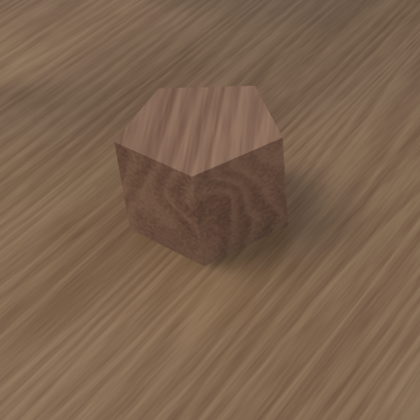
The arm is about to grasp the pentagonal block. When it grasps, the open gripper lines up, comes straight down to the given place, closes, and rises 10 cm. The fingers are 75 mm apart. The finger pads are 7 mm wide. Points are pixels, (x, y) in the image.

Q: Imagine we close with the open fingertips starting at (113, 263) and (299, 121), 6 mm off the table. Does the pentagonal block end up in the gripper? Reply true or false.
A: true
